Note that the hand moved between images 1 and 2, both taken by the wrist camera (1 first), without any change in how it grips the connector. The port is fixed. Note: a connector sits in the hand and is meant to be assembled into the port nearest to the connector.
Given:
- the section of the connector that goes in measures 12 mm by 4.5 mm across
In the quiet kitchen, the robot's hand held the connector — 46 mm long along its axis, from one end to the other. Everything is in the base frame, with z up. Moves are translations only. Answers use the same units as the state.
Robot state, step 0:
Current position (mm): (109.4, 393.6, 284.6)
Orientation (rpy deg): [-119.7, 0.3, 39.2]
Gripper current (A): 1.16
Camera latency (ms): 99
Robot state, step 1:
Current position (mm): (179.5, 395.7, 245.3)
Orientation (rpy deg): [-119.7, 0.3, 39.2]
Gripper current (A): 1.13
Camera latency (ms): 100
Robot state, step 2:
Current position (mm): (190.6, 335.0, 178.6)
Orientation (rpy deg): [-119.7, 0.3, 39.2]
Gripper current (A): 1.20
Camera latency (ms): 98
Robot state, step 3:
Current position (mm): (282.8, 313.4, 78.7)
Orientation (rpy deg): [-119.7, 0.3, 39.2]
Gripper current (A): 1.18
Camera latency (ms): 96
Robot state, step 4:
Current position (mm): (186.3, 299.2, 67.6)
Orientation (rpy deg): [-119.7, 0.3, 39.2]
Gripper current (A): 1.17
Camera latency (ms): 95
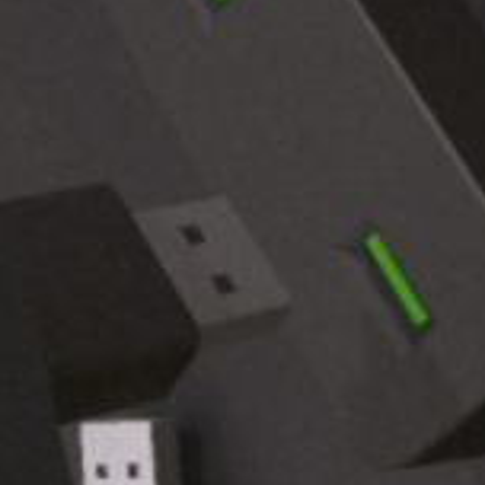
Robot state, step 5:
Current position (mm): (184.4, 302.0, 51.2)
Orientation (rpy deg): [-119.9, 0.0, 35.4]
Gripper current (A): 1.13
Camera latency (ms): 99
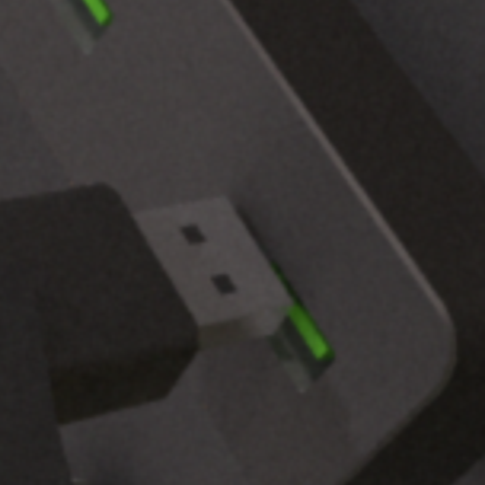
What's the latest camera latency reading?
99 ms

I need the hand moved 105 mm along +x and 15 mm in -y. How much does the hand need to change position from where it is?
(105.0, -15.0, 0.0)

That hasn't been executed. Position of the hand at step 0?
(109.4, 393.6, 284.6)
